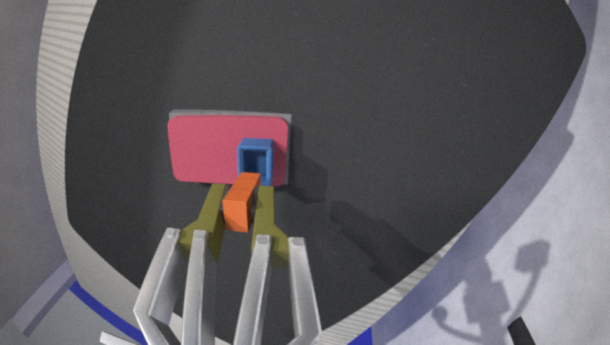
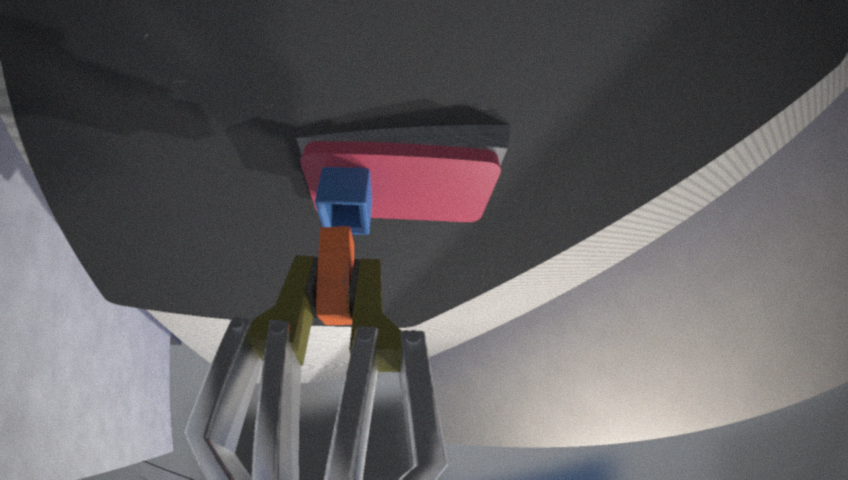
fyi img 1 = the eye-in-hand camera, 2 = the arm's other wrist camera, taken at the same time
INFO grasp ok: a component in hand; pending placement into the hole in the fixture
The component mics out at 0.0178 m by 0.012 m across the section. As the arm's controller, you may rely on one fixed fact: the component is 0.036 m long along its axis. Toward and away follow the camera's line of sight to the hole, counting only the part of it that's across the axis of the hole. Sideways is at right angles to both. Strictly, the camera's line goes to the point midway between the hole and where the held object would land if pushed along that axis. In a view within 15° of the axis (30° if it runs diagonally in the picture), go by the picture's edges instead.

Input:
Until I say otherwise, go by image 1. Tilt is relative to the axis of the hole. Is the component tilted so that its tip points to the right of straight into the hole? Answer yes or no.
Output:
yes
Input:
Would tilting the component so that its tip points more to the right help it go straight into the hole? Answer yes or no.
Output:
no
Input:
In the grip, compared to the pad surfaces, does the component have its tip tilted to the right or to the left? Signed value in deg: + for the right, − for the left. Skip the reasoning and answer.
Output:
5
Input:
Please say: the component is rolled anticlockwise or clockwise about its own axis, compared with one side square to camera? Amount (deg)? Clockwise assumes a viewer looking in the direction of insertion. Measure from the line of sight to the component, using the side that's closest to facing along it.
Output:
26° anticlockwise
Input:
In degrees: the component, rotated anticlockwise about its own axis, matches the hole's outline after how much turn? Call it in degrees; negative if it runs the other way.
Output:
0
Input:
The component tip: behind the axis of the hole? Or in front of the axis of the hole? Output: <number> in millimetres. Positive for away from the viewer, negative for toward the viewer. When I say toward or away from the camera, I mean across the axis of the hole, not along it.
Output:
7.0
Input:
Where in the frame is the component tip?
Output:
(251,186)
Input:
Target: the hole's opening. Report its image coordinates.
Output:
(254,167)
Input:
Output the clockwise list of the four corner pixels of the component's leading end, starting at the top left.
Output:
(241,172), (260,173), (261,199), (242,197)
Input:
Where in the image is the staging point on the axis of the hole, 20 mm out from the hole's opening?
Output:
(249,180)
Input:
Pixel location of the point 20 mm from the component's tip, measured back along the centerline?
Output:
(243,201)
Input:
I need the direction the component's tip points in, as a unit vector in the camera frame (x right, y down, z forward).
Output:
[0.03, -0.38, 0.93]
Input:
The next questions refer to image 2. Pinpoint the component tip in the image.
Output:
(338,236)
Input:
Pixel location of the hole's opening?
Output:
(343,219)
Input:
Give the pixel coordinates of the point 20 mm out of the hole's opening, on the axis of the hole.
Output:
(338,259)
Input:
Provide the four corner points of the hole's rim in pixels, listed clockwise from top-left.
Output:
(323,206), (357,207), (361,231), (330,230)
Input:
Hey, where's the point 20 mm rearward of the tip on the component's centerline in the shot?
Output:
(336,281)
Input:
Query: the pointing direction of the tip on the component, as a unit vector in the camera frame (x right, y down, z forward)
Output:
[-0.08, -0.90, 0.43]
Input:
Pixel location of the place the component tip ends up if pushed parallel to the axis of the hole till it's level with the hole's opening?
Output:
(341,210)
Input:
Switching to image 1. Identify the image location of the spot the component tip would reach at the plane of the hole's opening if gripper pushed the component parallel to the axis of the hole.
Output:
(254,177)
